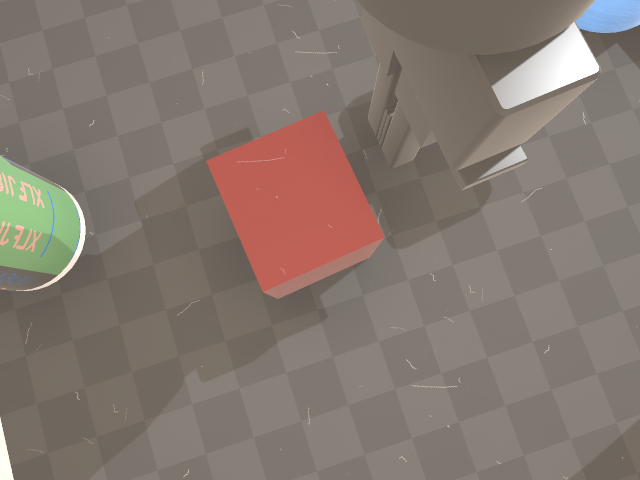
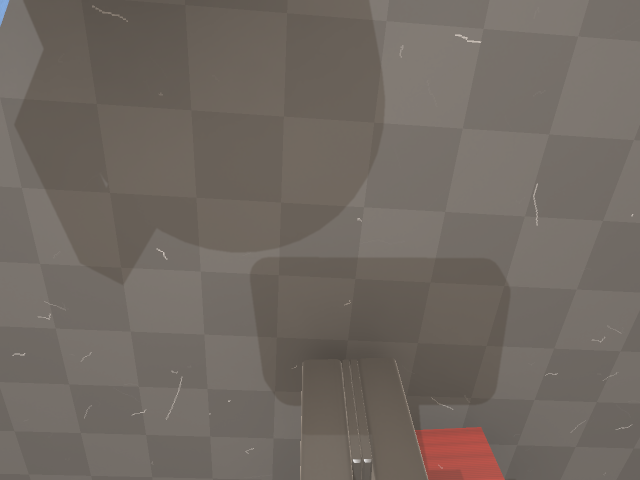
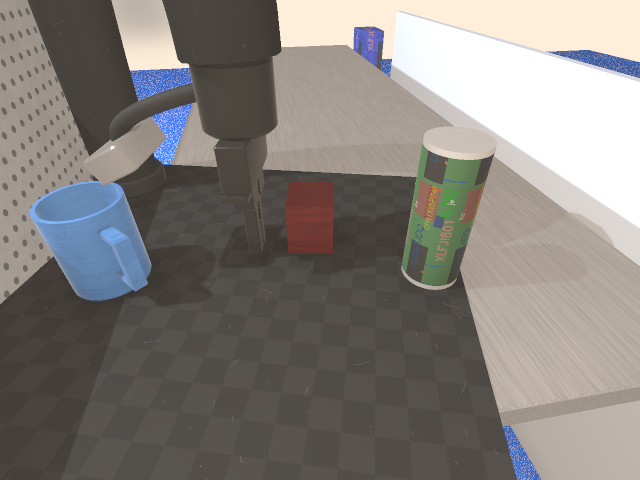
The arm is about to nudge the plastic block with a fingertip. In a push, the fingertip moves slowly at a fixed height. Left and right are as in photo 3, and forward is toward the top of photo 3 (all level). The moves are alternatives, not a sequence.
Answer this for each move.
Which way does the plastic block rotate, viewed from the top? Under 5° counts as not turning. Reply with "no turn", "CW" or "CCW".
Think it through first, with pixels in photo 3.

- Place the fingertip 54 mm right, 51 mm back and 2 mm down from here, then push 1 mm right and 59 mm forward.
Center of mass: [311, 217]
Path: [308, 281] to [310, 242]
The line of the push goes through the center of mass.
That leaves almost no lever to turn it.
Answer: no turn

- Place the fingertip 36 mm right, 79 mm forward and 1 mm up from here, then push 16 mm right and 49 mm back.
Center of mass: [311, 217]
Path: [296, 205] to [308, 228]
The line of the push goes through the center of mass.
That leaves almost no lever to turn it.
Answer: no turn

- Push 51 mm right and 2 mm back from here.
Center of mass: [311, 217]
Path: [257, 246] to [306, 247]
Looking along the push, its line passes 22 mm right of the center of mass.
Pushing on the right turns it counterclockwise.
Answer: CCW
